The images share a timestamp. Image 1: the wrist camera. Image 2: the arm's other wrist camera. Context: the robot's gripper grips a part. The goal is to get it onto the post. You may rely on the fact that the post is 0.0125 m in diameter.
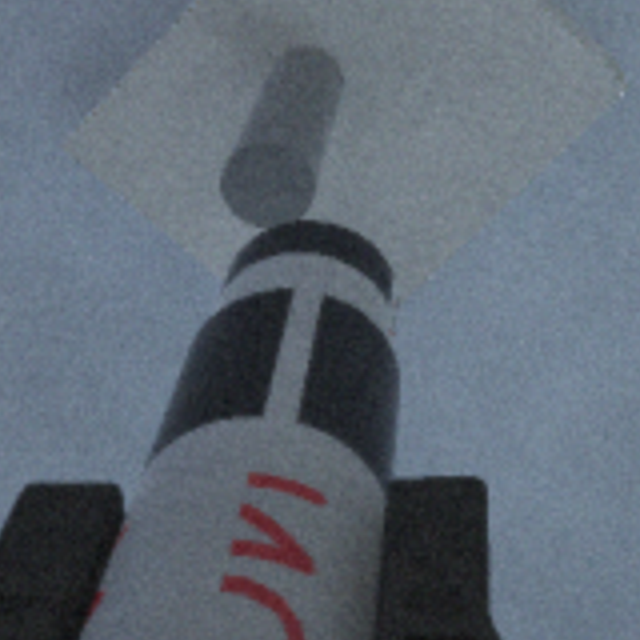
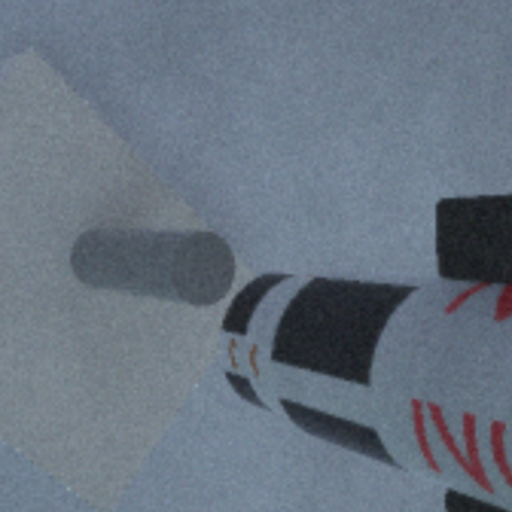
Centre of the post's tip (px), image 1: (267, 185)
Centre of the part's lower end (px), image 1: (311, 295)
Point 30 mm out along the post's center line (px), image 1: (223, 306)
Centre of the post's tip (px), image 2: (203, 269)
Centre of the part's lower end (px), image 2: (278, 340)
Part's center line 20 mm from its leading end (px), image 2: (370, 360)
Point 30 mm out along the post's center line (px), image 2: (322, 281)
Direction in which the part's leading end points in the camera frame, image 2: [-0.46, -0.05, 0.89]
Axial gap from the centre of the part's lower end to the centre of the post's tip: 23.3 mm
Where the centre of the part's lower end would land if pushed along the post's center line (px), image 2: (192, 322)
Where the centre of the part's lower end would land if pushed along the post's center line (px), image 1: (332, 203)
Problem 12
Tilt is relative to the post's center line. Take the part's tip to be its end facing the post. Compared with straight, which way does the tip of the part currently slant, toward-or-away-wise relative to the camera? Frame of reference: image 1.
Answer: Toward the camera
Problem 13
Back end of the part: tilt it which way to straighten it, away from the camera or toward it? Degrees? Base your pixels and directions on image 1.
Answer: Toward the camera, 4°
